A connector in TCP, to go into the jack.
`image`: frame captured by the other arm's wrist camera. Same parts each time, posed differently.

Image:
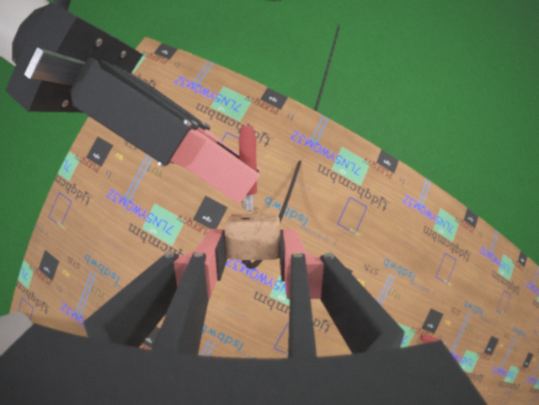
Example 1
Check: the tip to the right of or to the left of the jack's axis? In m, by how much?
Right, 0.0026 m

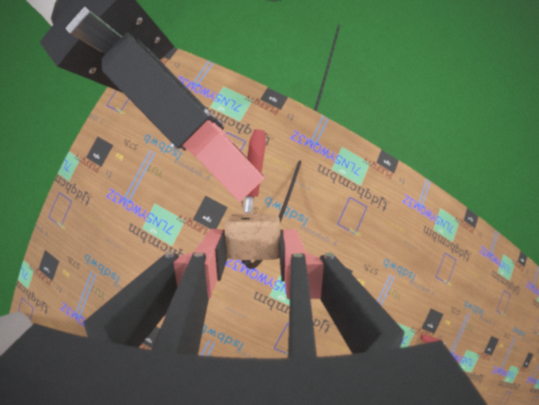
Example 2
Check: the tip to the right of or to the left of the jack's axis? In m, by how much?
Right, 0.0015 m

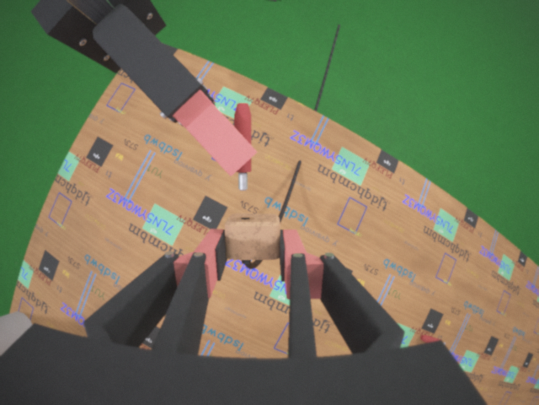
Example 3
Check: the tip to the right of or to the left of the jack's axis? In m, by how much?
Left, 0.0011 m

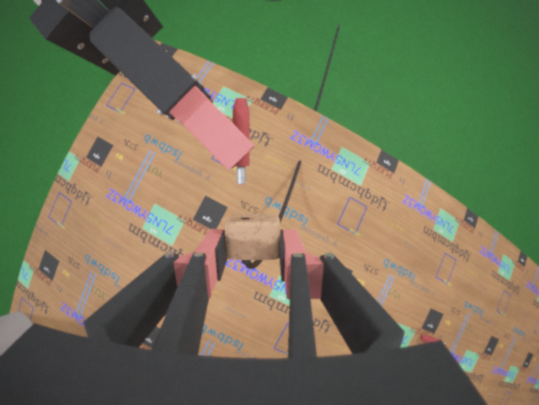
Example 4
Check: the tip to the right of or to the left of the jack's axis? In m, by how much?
Left, 0.0021 m

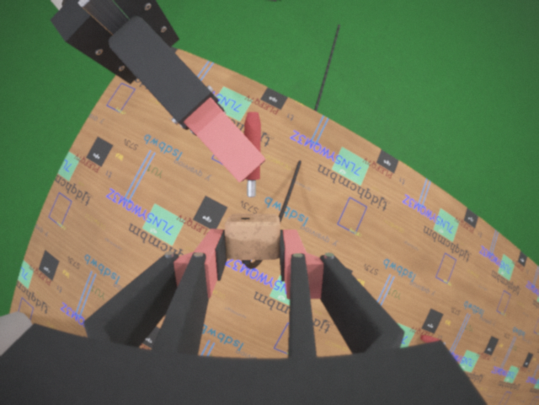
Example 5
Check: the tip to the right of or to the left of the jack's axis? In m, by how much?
Right, 0.0038 m

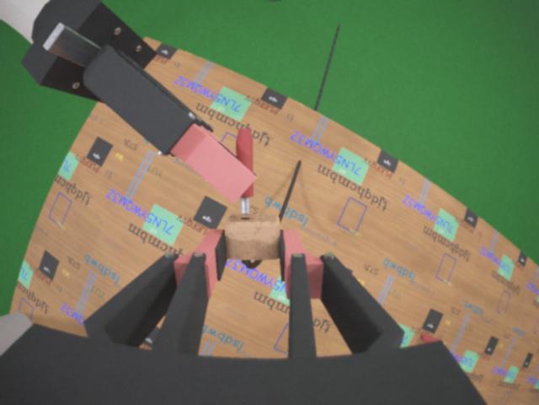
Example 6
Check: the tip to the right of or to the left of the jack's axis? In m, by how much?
0.0000 m

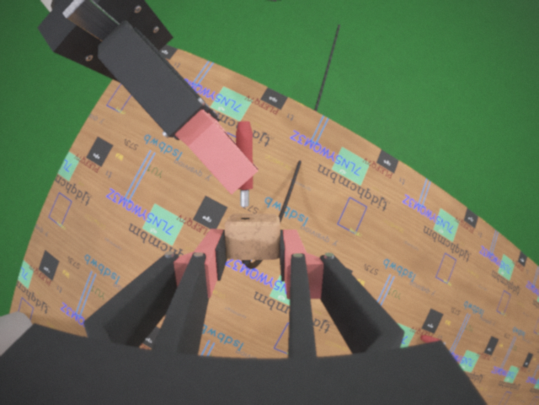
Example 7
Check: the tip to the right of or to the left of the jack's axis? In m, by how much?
Left, 0.0002 m

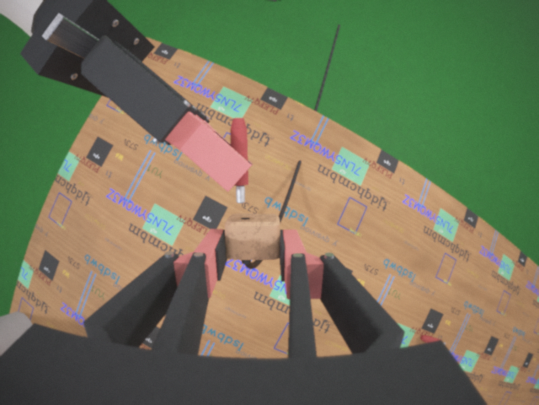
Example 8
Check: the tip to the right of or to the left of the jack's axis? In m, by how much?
Left, 0.0026 m
